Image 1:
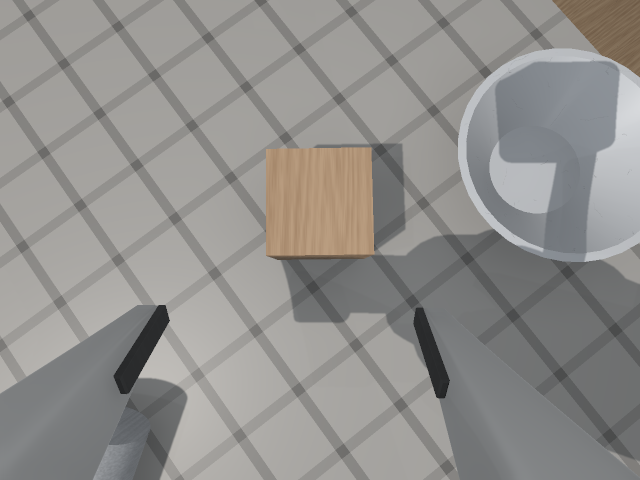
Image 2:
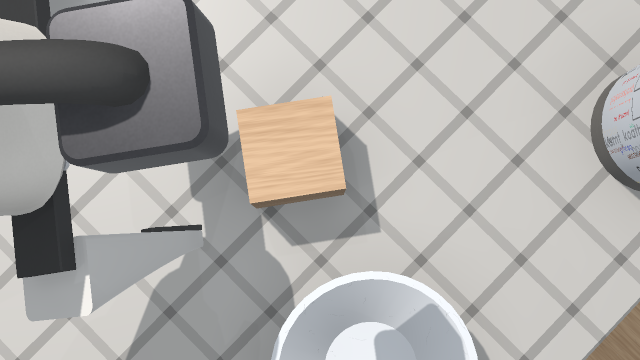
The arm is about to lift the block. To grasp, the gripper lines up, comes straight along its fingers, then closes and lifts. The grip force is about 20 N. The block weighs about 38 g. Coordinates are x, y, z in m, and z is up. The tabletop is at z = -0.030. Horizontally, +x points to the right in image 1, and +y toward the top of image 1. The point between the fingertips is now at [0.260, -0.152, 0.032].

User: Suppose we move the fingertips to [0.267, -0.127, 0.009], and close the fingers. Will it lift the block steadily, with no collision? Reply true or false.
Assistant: false

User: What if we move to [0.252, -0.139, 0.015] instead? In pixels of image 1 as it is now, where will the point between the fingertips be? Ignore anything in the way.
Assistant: [272, 272]

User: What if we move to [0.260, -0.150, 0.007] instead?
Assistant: [297, 301]

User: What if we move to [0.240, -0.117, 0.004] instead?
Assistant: [247, 217]
